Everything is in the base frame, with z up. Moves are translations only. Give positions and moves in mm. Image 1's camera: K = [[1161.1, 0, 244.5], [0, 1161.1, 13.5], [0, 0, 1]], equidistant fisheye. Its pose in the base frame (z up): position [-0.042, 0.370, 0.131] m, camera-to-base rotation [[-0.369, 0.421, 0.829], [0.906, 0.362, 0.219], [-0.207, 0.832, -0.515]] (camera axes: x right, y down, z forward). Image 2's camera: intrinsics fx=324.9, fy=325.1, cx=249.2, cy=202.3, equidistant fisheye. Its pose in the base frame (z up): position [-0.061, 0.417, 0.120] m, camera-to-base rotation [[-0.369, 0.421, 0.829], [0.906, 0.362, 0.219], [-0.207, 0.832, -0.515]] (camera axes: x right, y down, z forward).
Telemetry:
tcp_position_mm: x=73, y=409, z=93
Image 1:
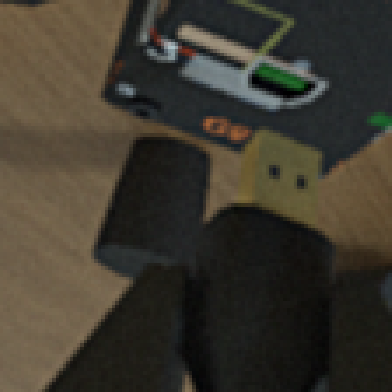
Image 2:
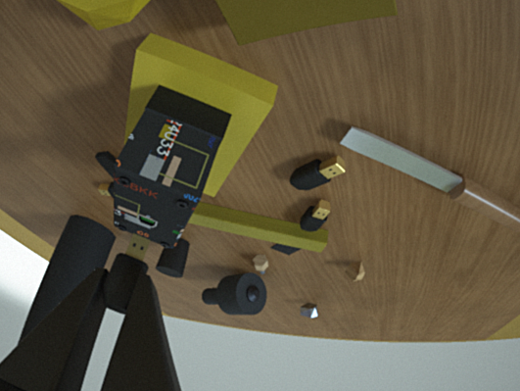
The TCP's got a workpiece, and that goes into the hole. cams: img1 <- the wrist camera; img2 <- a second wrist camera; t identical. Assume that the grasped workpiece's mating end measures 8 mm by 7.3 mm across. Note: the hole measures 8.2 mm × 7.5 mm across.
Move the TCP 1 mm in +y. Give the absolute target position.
x=73, y=410, z=93
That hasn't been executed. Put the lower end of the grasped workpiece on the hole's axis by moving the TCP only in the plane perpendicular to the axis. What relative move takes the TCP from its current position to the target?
x=3, y=-1, z=0
